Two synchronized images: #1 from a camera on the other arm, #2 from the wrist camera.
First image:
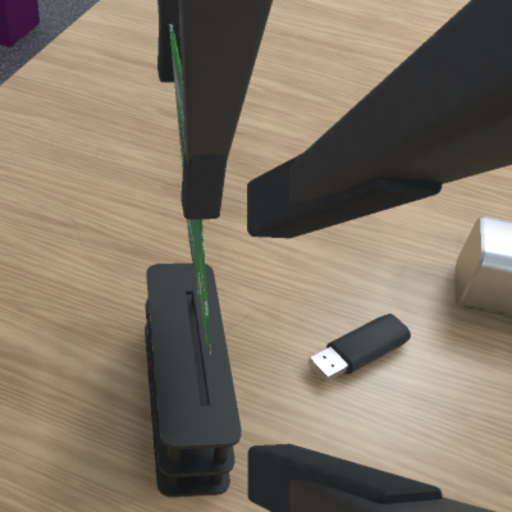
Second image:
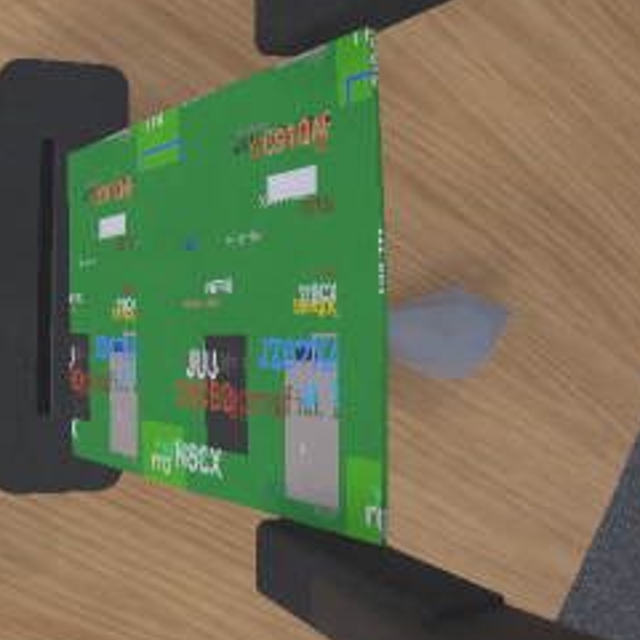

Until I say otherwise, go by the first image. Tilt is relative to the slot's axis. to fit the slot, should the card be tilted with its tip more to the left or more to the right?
left
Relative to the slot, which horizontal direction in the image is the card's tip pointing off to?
Right
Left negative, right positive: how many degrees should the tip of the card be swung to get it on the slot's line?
-7°
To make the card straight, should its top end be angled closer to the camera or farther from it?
It should be angled farther from the camera.
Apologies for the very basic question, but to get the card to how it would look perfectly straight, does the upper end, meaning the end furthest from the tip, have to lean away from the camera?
Yes
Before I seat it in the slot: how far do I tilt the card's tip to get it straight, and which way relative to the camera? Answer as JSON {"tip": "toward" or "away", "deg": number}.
{"tip": "toward", "deg": 4}
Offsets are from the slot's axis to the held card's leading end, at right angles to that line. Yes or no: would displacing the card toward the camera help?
Yes
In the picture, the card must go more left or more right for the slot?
More right
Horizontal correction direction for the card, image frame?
right
